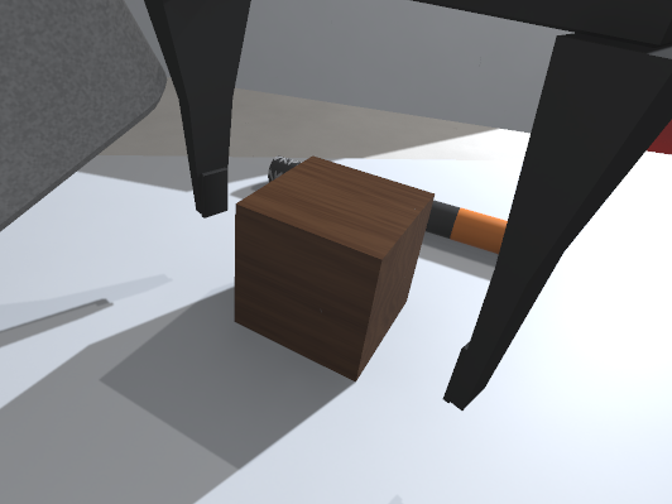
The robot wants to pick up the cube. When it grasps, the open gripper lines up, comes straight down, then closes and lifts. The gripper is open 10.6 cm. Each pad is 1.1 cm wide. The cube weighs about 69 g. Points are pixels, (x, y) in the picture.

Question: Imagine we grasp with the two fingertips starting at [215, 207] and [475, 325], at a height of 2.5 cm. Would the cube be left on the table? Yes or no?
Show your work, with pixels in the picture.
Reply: Way in: clear.
The fingers overlap it by 2.4 cm from their tips.
Width at the pads: 4.8 cm
Once gripped, the pads press on it head-on.
Weight: about 69 g
Center of mass: [332, 259], 0.1 cm horizontally from the middle of where it's gripped
The pads can hold that.
Answer: No
